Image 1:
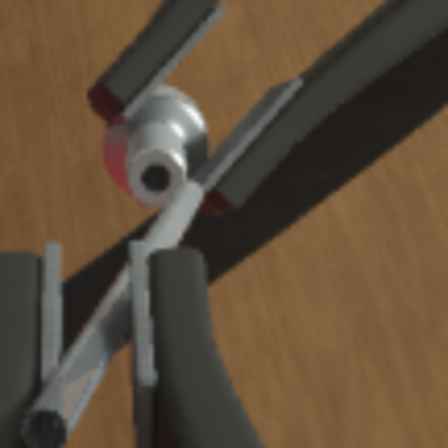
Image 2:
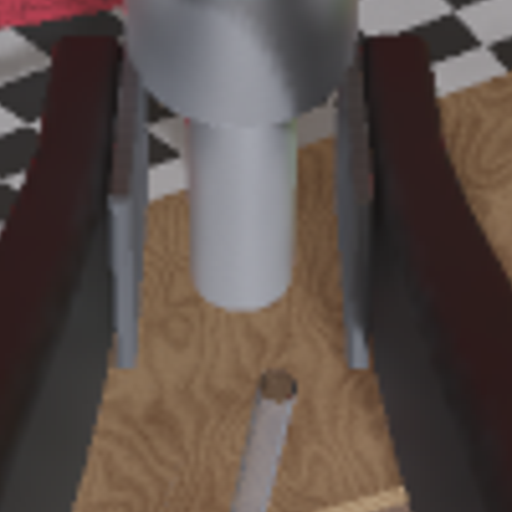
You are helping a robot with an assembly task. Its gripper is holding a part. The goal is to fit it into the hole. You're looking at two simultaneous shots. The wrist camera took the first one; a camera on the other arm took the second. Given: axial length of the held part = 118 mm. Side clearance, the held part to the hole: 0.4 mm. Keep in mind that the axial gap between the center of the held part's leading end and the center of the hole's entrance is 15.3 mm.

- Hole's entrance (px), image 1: (156, 178)
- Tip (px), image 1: (190, 194)
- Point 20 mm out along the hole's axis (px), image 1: (157, 199)
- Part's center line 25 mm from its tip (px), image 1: (171, 224)
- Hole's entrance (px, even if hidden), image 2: (241, 270)
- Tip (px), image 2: (277, 385)
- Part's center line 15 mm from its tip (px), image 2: (262, 448)
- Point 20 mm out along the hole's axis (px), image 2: (241, 380)
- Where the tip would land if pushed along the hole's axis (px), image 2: (279, 300)
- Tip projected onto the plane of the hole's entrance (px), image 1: (187, 177)

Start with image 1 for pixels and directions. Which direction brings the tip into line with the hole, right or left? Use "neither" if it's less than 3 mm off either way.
Left

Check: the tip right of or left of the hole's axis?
Right

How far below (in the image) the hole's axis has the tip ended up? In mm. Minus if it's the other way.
-0.1

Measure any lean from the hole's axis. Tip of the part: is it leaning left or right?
Right.

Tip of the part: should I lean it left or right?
Left.
